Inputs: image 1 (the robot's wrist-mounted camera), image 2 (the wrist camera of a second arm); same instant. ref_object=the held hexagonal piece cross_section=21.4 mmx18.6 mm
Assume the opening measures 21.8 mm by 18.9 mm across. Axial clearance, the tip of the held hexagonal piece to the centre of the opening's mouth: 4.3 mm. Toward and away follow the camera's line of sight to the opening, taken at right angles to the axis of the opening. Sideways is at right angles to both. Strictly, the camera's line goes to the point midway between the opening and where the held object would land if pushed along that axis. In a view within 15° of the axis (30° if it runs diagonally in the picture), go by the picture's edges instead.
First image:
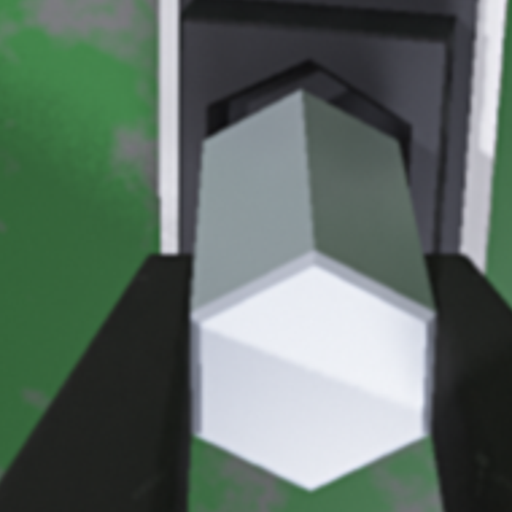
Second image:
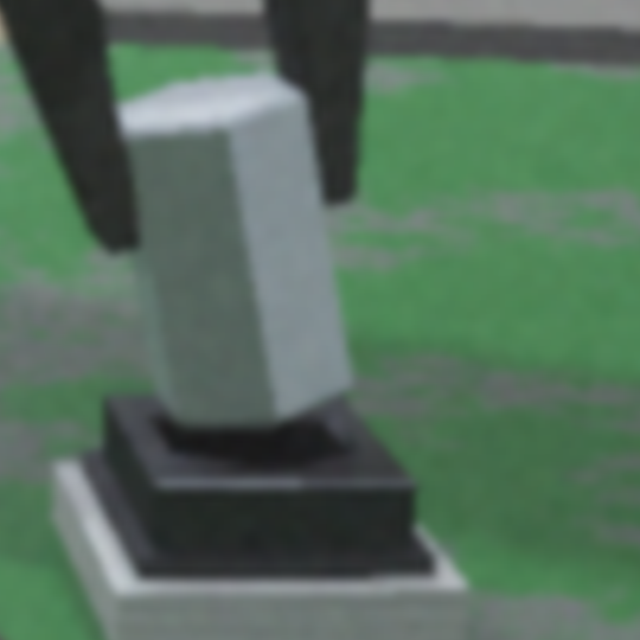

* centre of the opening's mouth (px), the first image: (306, 170)
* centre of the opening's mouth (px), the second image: (252, 433)
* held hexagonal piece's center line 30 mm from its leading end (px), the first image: (310, 354)
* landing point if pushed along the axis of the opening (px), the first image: (307, 171)
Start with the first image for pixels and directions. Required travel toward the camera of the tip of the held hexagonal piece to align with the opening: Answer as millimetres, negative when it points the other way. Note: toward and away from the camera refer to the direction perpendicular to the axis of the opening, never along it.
+0.1
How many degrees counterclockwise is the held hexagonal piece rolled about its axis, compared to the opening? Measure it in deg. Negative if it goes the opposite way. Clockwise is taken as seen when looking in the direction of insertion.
+1.0
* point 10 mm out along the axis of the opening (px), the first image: (287, 212)
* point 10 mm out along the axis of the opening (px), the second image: (257, 345)
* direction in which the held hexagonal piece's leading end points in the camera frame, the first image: [0.00, -0.35, 0.94]
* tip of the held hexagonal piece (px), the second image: (253, 395)
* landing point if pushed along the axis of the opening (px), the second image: (251, 433)
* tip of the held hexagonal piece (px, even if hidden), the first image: (299, 188)
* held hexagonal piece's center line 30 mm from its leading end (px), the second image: (206, 132)
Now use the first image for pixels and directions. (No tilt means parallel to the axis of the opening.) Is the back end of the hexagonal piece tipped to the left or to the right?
right
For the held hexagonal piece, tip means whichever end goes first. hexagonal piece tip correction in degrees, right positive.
11.5
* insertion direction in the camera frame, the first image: [0.21, -0.33, 0.92]
